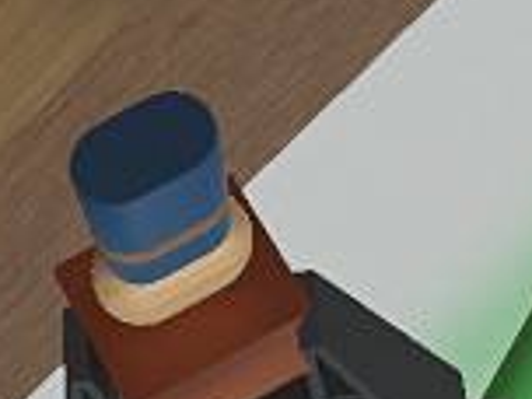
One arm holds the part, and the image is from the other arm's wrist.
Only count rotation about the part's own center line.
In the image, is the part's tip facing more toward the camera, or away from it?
Toward
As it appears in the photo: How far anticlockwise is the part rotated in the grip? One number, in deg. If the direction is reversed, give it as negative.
23.0
